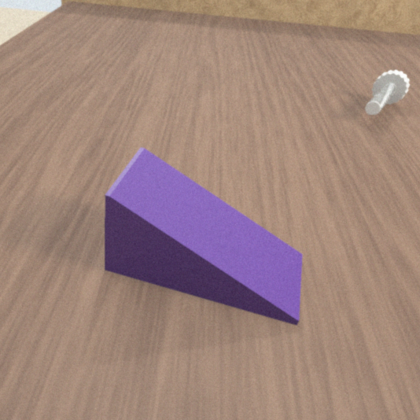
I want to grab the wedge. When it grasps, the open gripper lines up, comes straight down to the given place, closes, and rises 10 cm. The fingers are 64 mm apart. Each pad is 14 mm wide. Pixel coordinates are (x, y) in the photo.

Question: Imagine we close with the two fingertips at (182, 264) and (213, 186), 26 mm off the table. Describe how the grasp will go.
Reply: It's held firmly, and lifts cleanly.
